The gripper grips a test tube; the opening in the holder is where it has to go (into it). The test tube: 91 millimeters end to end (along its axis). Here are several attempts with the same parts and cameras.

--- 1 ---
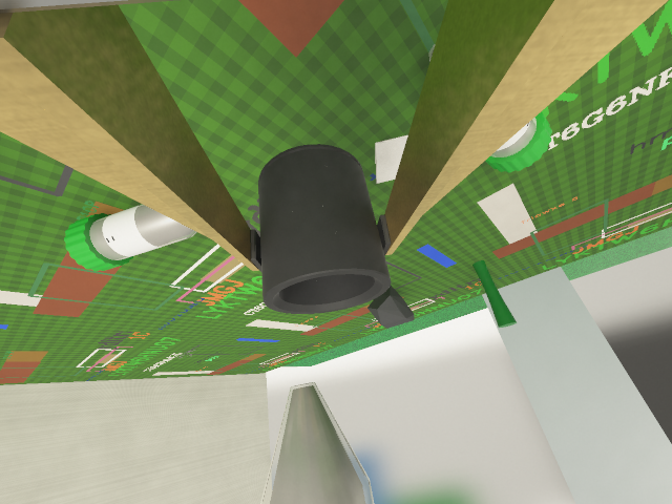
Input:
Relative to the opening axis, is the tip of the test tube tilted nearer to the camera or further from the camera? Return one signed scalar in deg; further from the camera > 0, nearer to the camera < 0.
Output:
-1.1
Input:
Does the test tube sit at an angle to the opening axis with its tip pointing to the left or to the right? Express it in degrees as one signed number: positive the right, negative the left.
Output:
-1.8
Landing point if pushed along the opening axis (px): (295, 308)
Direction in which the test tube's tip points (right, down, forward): [-0.18, -0.89, 0.42]

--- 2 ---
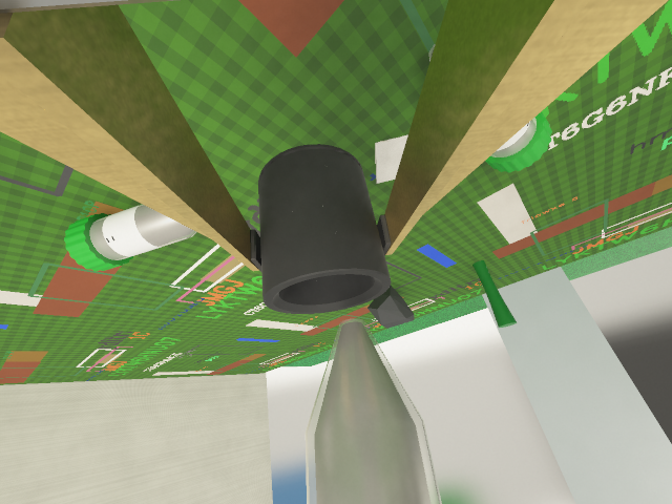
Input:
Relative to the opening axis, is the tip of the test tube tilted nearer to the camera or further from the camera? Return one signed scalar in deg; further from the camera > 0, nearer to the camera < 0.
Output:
5.6
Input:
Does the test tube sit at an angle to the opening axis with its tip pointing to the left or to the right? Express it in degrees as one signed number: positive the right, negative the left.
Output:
3.6
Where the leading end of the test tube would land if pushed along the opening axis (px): (346, 291)
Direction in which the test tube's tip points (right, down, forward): [-0.08, -0.85, 0.52]

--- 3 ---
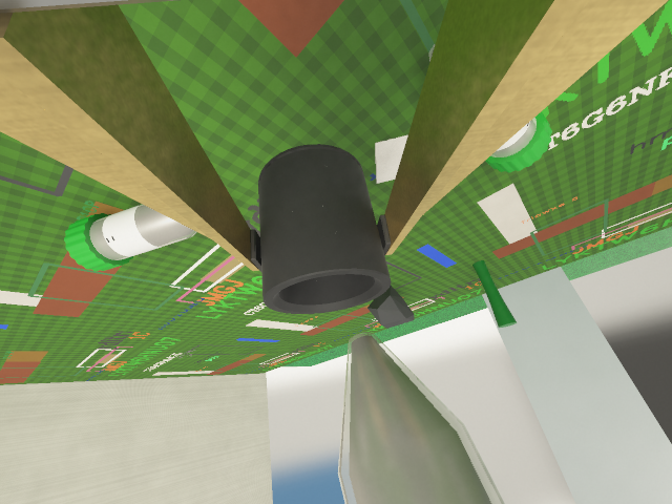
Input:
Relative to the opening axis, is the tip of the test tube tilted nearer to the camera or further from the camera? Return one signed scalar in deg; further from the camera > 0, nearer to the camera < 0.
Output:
12.8
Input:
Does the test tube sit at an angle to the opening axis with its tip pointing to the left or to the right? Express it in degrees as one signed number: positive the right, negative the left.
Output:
-8.8
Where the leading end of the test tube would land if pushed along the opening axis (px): (351, 286)
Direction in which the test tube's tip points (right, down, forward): [-0.28, -0.73, 0.62]

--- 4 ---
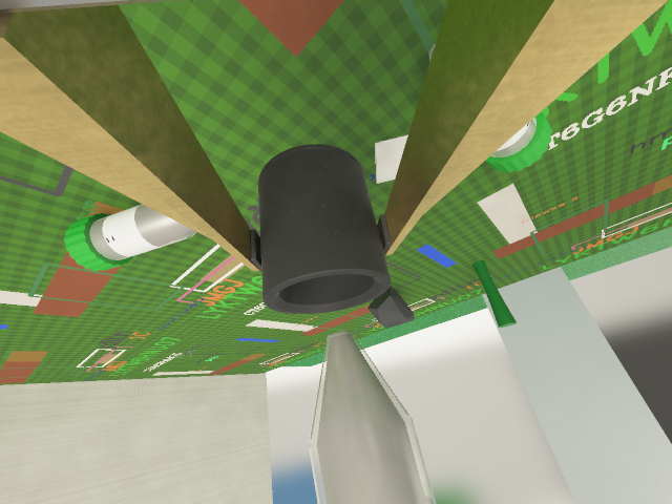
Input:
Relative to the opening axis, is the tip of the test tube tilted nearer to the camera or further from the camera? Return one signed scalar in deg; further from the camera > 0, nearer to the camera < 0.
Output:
-5.9
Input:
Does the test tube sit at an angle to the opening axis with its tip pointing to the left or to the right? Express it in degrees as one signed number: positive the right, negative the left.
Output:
-3.7
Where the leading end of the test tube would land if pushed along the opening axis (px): (333, 297)
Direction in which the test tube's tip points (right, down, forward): [-0.22, -0.91, 0.34]

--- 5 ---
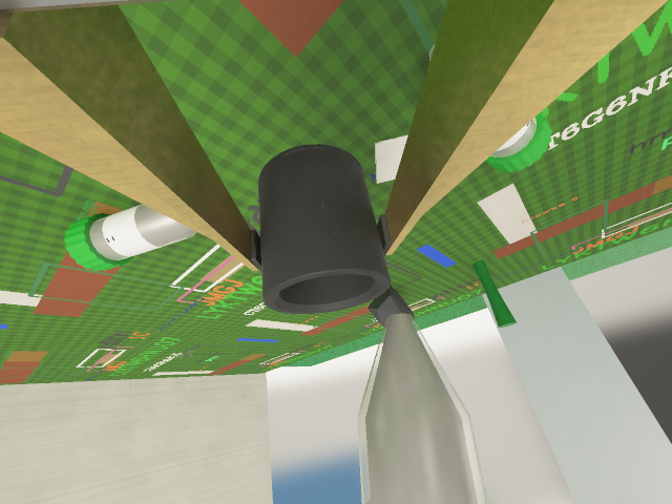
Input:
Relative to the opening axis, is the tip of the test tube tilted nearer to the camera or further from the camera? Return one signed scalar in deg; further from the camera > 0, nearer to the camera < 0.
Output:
-0.8
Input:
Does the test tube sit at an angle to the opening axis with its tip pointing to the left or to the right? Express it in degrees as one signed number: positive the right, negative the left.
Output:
6.9
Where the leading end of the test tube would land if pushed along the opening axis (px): (391, 286)
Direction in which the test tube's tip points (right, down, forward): [-0.03, -0.91, 0.42]
